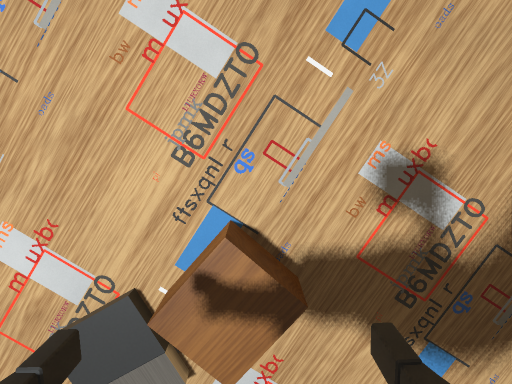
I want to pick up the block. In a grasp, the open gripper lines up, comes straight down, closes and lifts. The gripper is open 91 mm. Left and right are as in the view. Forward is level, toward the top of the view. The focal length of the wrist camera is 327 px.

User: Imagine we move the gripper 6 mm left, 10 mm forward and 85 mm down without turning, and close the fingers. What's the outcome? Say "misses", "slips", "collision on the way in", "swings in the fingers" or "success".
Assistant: slips

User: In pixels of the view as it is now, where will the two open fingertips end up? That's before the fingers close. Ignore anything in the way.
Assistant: [147, 238] and [307, 235]
